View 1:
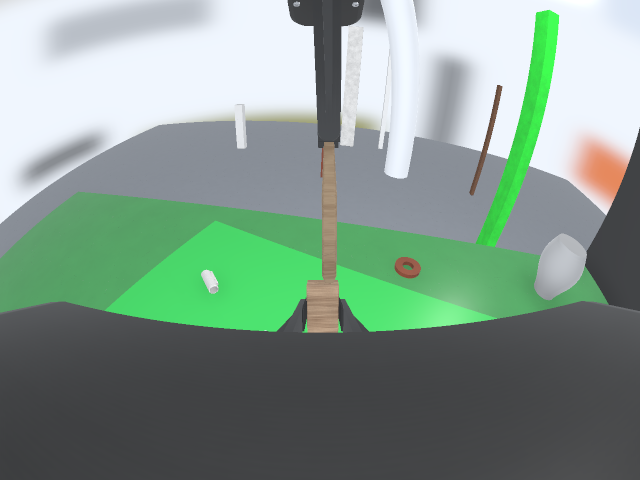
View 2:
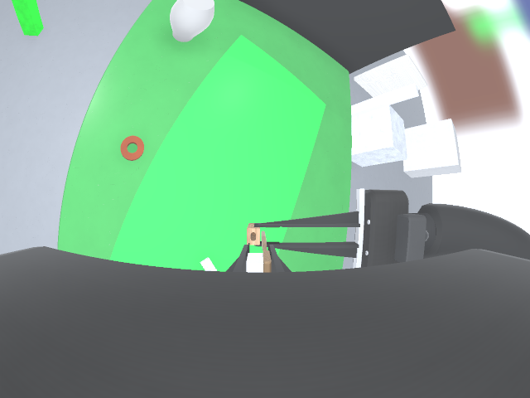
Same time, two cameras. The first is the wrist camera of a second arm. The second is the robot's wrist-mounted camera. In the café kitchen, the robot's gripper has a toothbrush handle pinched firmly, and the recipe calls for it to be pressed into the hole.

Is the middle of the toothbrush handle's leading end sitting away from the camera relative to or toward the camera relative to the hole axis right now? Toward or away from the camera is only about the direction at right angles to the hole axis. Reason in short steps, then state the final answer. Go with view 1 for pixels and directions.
Leading end at (329, 282), hole at (322, 282)
Gap along the axis ≈ 3.1 mm
Pushed straight in, it lands at (329, 288)
Its miss has a component of 5.1 px toward the camera
Scale that way ≈ 0.49 px/mm
Offset = 5.1 / 0.49 = 10.4 mm
=> Toward
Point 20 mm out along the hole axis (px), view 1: (322, 249)
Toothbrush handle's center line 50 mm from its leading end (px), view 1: (329, 189)
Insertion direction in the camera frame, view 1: [0.00, 0.99, 0.11]
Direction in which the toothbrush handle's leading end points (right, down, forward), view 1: [0.00, 0.99, 0.11]
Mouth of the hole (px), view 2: (253, 236)
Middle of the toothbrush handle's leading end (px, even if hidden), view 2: (263, 233)
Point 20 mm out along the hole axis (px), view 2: (252, 240)
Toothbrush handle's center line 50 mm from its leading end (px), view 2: (264, 243)
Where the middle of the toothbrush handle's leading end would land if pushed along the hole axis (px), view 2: (263, 233)
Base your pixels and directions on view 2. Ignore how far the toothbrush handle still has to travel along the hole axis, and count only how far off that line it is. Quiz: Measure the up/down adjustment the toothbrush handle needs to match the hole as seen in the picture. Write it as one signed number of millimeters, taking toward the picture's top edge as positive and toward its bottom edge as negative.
-3.4 mm
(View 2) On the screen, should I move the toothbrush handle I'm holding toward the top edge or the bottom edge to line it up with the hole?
bottom
